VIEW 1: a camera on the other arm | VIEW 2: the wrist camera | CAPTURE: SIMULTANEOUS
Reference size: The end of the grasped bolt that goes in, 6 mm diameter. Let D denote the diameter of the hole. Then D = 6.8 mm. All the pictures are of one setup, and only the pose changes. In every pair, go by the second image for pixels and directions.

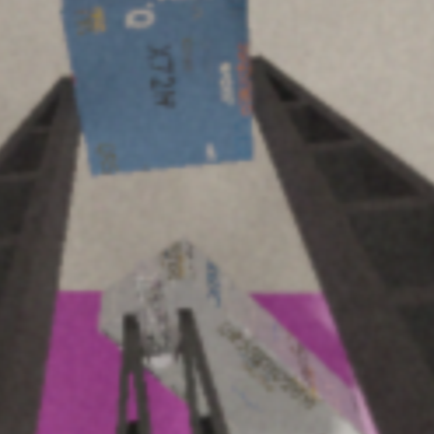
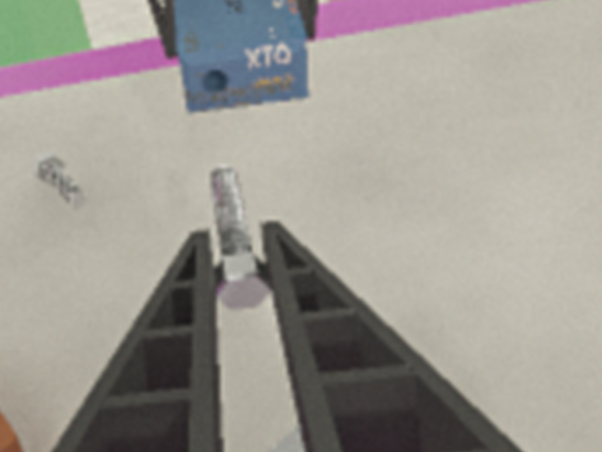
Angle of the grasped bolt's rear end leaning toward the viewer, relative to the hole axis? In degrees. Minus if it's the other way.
0
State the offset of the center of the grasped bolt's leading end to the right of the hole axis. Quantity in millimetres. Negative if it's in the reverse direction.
-0.7
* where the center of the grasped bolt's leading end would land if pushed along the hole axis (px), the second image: [211, 77]
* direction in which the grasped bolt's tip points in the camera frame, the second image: [-0.07, -0.60, 0.80]

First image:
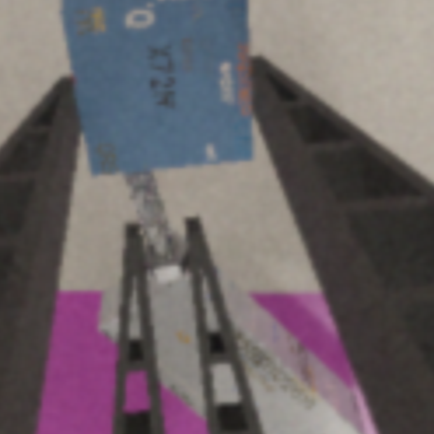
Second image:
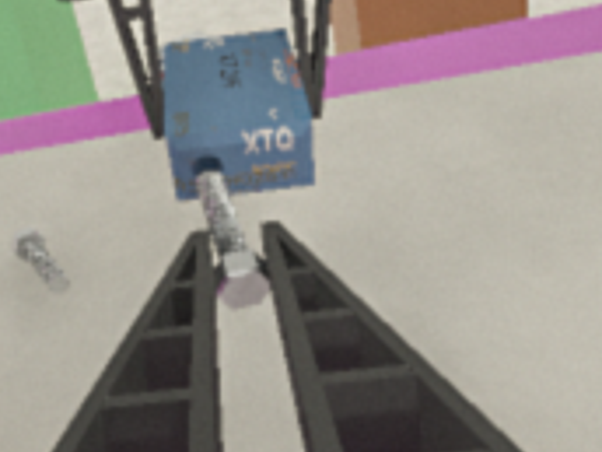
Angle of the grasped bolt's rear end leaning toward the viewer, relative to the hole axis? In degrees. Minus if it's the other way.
1
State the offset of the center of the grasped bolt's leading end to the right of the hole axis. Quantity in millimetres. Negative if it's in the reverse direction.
0.1
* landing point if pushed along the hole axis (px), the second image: [208, 167]
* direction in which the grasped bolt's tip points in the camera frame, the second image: [-0.17, -0.54, 0.82]

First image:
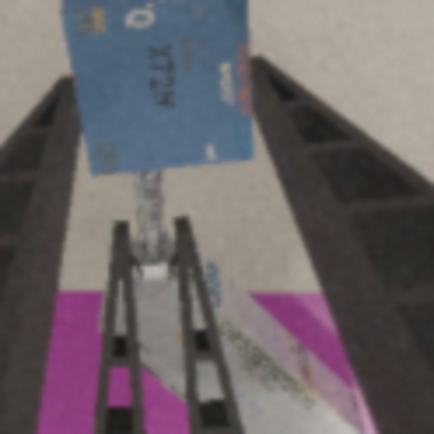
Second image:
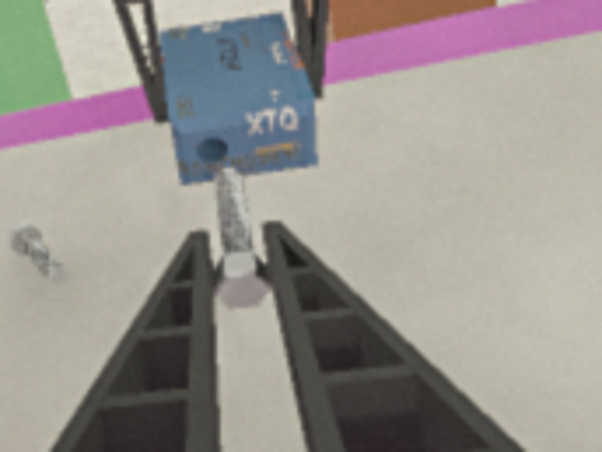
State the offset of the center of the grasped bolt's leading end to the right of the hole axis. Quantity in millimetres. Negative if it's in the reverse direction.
2.4
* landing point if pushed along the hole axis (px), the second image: [224, 157]
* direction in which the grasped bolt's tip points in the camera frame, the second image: [-0.03, -0.57, 0.82]

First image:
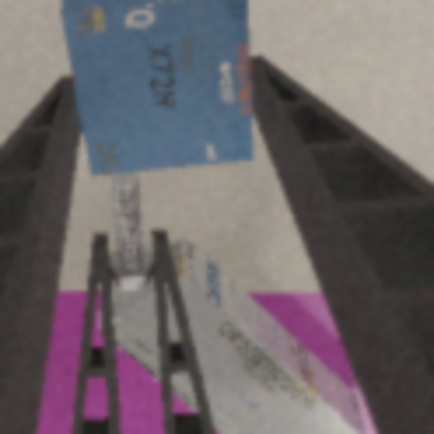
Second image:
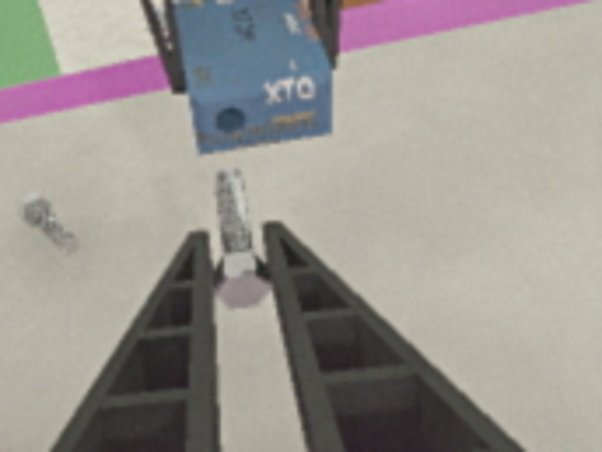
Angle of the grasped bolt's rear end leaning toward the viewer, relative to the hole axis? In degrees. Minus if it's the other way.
2
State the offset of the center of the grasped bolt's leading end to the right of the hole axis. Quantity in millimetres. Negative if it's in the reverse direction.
-3.0
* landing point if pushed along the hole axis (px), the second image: [220, 139]
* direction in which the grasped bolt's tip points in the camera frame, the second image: [-0.03, -0.57, 0.82]
